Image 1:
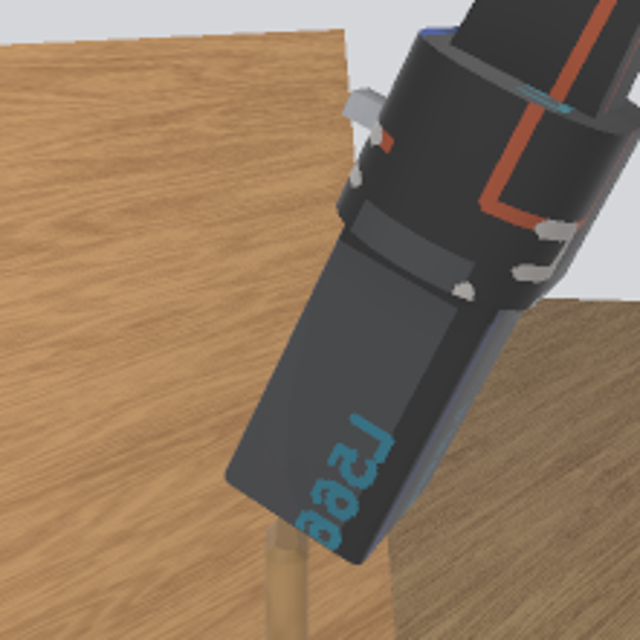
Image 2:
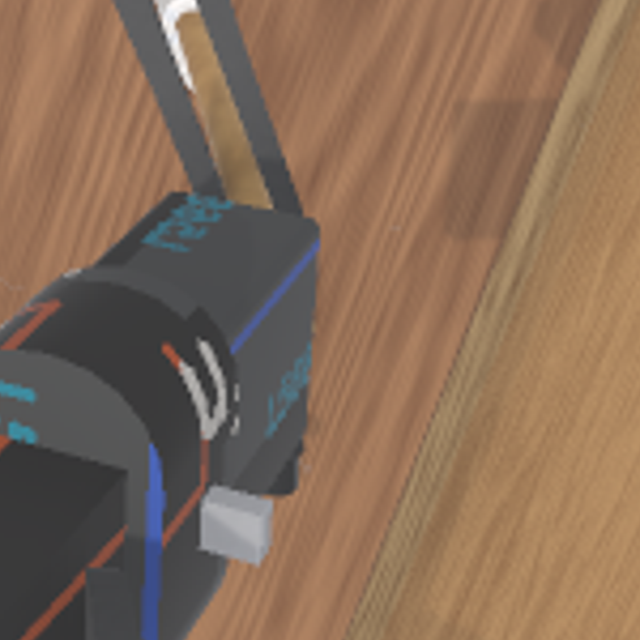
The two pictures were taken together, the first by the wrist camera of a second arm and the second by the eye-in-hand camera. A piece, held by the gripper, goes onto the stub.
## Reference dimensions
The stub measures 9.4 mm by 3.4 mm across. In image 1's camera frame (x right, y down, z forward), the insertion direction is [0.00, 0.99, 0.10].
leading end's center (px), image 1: (330,482)
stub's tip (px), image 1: (286,533)
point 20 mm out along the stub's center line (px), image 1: (286,284)
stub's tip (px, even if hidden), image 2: (283,301)
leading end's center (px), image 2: (236,313)
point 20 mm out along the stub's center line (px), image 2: (331,449)
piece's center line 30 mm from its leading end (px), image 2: (73,507)
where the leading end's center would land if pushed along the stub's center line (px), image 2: (227,279)
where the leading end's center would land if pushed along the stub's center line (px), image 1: (330,547)
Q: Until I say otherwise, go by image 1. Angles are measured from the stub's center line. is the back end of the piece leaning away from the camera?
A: no
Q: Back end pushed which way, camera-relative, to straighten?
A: Away from the camera.
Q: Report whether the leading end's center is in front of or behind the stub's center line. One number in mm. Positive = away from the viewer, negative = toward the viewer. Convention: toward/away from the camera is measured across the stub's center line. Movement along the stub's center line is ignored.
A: -3.3
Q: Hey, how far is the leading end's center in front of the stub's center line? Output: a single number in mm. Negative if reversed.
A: 3.3
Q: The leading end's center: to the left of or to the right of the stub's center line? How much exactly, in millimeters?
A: right, 3.4 mm
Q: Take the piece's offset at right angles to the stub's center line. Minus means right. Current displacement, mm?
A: -3.4 mm
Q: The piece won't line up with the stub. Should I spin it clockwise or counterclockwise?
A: Spin it 21° counterclockwise.
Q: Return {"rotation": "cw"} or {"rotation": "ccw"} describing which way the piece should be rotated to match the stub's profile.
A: {"rotation": "ccw"}
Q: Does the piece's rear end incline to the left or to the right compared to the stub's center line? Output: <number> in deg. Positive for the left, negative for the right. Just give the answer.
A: -24
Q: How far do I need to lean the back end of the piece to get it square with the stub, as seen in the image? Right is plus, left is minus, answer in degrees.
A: -24°
